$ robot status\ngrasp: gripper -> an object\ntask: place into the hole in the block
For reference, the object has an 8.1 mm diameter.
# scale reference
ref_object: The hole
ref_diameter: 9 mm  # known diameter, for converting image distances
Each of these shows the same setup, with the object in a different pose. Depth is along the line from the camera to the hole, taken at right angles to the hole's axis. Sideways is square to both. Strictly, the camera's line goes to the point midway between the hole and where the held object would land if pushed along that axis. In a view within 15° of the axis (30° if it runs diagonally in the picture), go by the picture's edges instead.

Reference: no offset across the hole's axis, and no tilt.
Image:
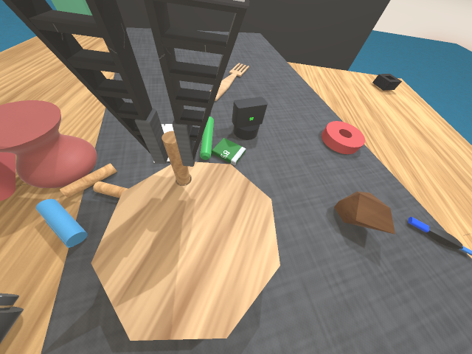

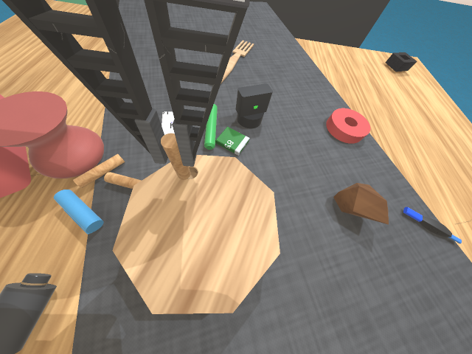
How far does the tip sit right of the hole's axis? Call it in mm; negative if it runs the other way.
-4
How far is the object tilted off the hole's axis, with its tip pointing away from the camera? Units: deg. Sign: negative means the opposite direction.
3
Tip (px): (184, 173)
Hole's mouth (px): (190, 172)
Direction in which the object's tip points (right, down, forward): [-0.11, 0.41, 0.90]

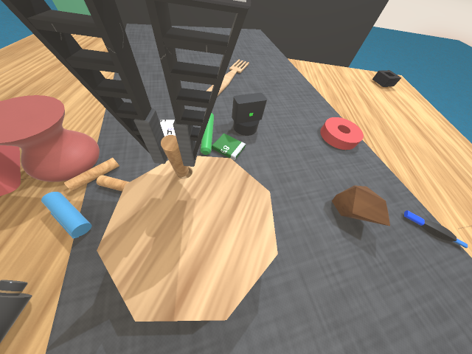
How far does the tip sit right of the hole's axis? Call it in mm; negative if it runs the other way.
-1
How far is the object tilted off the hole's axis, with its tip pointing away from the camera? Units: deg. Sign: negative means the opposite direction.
14
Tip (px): (182, 170)
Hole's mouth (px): (184, 172)
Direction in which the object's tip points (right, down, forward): [-0.16, 0.33, 0.93]

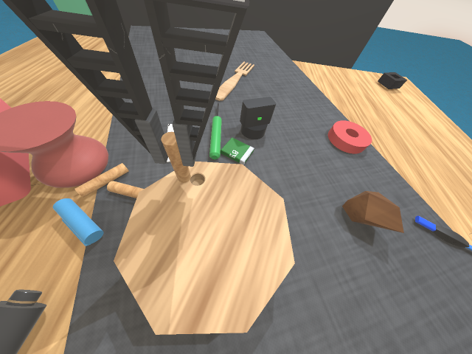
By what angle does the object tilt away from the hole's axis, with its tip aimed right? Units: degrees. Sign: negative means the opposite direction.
1
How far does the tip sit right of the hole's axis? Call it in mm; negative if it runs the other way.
-8
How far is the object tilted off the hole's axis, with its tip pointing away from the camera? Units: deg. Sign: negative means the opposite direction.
3
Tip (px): (184, 177)
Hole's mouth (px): (197, 179)
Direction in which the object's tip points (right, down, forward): [-0.09, 0.50, 0.86]

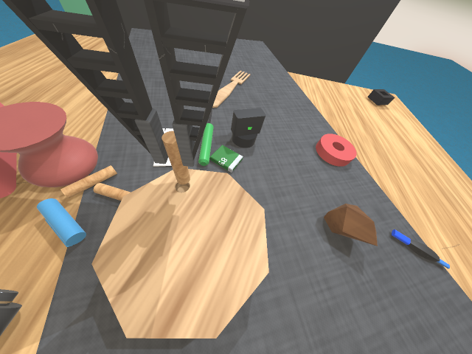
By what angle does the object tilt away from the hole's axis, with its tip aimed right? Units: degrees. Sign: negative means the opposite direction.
2
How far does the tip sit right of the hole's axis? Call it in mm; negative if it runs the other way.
2
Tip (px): (183, 179)
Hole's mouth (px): (182, 185)
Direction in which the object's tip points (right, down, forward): [-0.10, 0.56, 0.82]

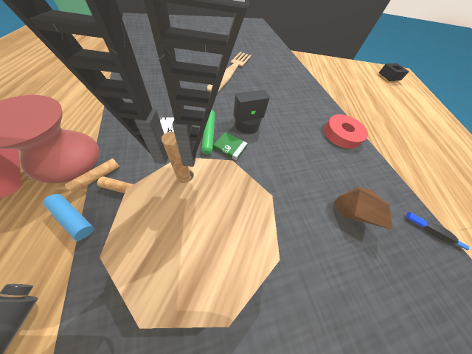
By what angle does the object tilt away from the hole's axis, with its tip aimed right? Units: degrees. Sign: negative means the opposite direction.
0
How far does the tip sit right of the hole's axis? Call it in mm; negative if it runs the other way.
-1
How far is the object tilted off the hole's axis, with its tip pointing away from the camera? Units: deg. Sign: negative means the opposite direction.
0
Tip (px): (184, 177)
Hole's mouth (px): (185, 175)
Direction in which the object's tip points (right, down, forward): [-0.10, 0.51, 0.85]

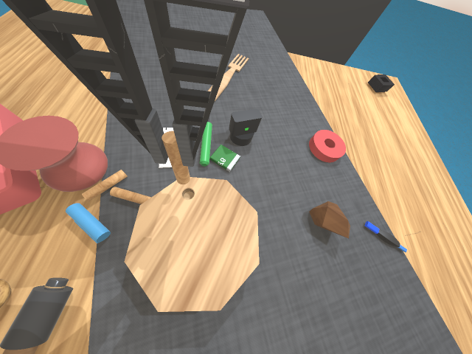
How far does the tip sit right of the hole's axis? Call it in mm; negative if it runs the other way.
0
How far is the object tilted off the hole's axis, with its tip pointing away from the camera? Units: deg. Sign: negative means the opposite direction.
-10
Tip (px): (183, 179)
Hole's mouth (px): (188, 193)
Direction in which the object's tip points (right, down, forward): [-0.10, 0.56, 0.82]

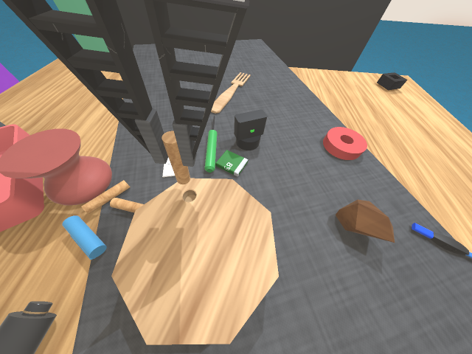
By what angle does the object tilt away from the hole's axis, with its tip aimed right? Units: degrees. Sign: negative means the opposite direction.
-3
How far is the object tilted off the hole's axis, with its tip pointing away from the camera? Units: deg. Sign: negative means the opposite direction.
2
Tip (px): (183, 179)
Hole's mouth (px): (189, 195)
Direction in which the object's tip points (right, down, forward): [-0.10, 0.56, 0.82]
